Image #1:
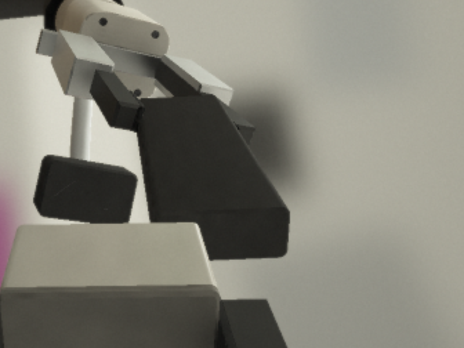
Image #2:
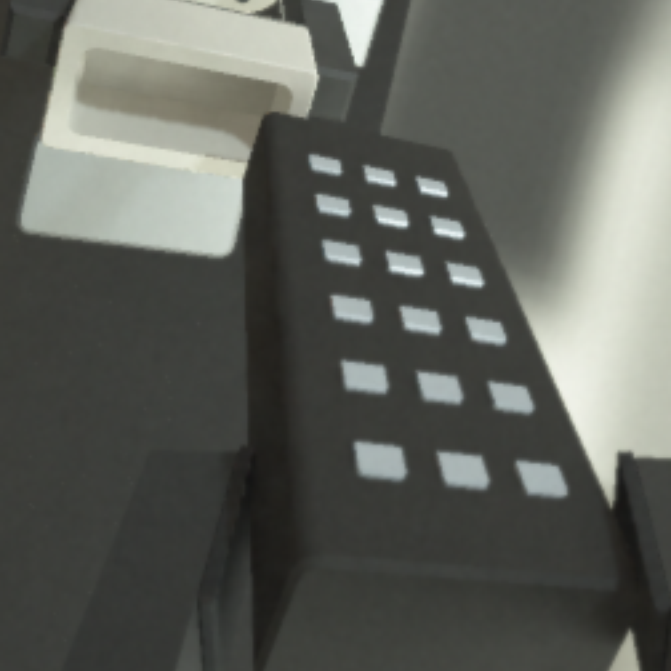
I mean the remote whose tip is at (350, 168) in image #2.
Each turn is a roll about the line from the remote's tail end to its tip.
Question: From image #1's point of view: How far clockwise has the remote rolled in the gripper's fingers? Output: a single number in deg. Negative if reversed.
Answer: -19.0
